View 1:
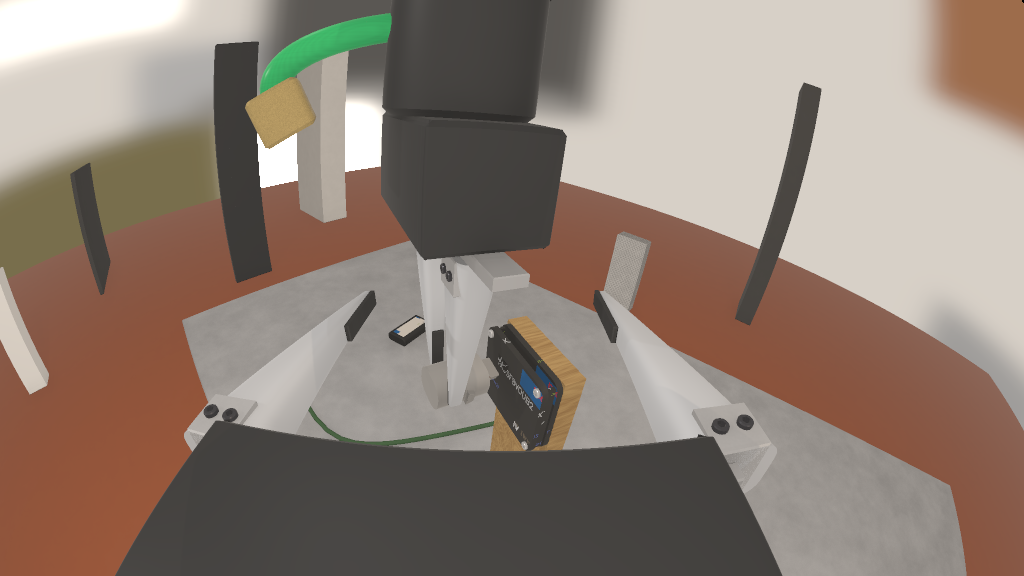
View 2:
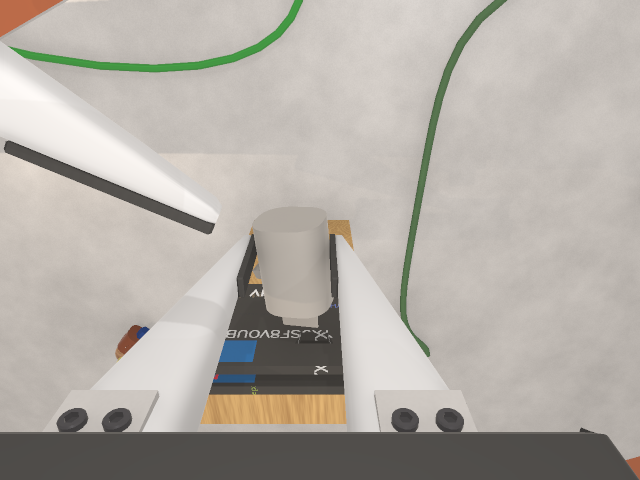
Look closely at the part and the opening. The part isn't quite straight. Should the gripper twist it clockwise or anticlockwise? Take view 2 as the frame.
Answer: anticlockwise
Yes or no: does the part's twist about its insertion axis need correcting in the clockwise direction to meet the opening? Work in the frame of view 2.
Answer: No
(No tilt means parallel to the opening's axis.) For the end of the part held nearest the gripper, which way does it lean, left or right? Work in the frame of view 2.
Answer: left
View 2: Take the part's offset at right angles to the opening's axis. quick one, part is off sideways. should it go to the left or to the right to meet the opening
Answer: to the right
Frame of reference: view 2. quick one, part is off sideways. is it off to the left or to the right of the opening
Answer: to the left
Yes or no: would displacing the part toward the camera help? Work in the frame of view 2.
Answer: No
